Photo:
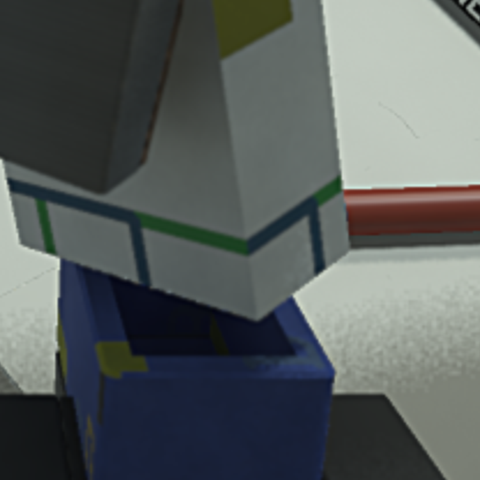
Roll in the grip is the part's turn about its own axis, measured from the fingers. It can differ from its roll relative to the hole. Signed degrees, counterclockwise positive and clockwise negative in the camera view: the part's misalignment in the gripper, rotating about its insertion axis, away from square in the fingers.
-21.9°
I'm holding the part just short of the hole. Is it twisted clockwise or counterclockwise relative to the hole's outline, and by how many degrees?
Counterclockwise, 39.4 degrees.
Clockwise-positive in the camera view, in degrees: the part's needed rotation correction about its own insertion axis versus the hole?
39.4°
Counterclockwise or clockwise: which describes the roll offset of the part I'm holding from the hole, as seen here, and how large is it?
Counterclockwise, 39.4°.
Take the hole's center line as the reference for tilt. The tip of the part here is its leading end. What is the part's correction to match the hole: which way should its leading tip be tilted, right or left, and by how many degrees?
Left, 12.1 degrees
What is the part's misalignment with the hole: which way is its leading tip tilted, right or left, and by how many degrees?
Right, 12.1 degrees
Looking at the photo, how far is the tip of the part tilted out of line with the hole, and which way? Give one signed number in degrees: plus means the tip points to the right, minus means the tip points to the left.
12.1°
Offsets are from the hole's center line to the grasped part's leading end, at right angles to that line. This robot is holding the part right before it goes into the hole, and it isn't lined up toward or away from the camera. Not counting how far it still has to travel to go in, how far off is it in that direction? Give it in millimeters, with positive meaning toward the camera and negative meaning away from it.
+3.4 mm
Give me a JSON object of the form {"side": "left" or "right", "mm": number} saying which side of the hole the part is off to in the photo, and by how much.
{"side": "left", "mm": 0.7}
